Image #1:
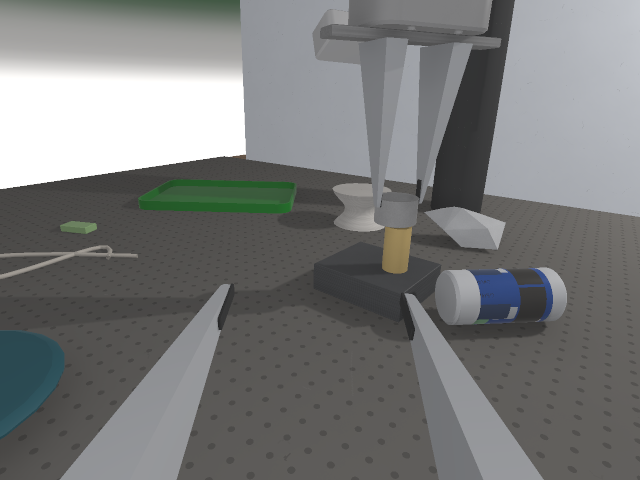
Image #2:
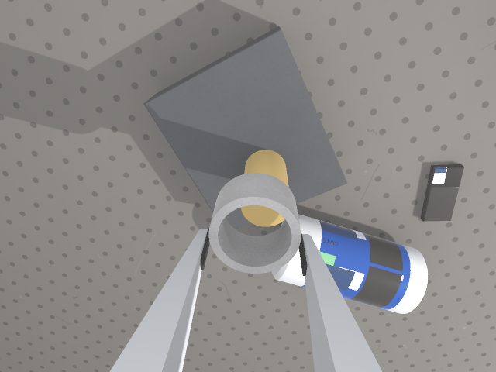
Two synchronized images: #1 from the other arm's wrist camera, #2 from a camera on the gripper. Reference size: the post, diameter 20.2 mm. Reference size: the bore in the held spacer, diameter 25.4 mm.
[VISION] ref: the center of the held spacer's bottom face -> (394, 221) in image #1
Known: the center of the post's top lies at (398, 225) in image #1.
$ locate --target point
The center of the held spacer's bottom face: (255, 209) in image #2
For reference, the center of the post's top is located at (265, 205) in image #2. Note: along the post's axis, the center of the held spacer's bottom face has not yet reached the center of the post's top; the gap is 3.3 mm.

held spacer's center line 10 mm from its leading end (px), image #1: (395, 208)
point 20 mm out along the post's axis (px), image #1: (401, 200)
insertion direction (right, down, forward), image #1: [-0.02, 0.94, 0.35]
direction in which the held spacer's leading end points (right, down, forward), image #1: [-0.01, 0.94, 0.34]
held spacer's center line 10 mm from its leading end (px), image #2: (255, 222)
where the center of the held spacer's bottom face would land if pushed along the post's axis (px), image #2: (256, 205)
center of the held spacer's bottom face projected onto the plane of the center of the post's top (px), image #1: (394, 225)
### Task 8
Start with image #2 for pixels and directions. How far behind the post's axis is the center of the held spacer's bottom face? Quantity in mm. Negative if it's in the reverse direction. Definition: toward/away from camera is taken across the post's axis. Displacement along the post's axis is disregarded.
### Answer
0
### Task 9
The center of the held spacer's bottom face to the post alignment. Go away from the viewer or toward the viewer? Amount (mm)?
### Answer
0 mm
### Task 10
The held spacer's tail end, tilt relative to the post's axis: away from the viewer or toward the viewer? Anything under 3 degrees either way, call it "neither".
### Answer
neither
